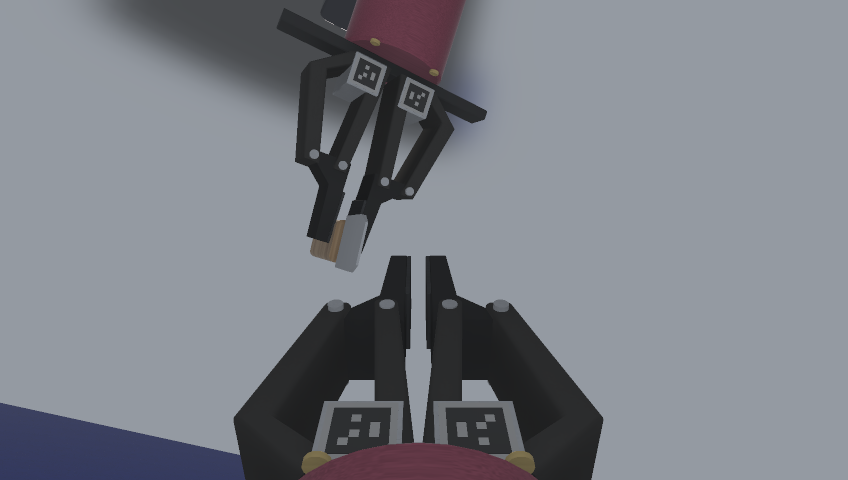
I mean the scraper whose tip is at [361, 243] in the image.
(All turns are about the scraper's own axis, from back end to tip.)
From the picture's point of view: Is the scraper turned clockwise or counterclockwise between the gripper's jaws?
Counterclockwise
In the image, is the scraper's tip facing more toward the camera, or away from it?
Toward
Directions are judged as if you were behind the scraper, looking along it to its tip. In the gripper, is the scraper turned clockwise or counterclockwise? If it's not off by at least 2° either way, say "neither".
Clockwise
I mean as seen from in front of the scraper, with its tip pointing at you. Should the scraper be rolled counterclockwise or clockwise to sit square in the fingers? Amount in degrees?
4° clockwise
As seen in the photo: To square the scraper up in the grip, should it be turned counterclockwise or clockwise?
Clockwise
